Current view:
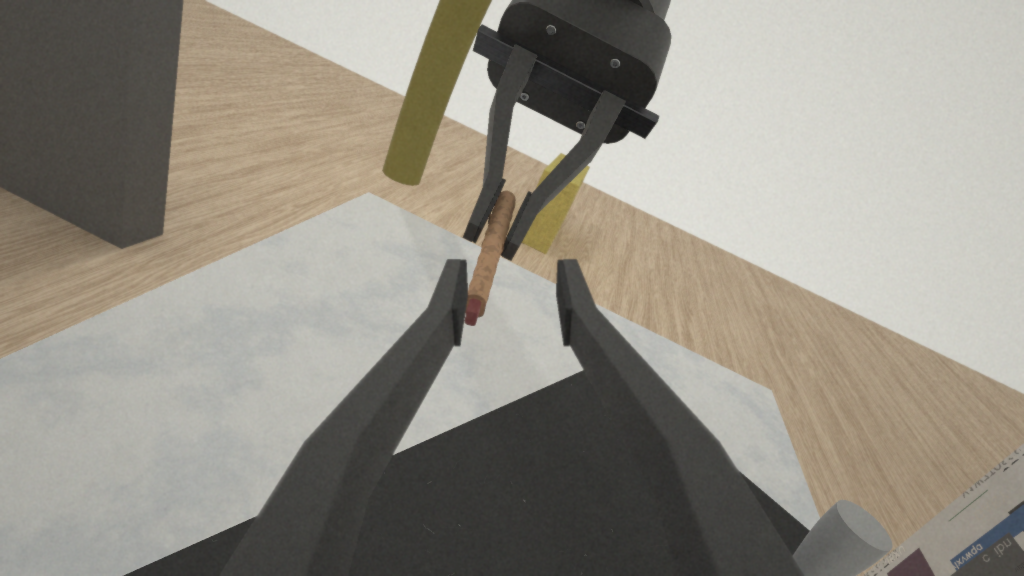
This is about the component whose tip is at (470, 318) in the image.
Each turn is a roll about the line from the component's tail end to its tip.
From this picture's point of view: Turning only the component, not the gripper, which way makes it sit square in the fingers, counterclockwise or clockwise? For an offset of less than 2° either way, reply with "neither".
Clockwise
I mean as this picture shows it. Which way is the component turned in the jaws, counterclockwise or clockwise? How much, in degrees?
Counterclockwise, 10°
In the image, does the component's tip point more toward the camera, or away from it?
Toward
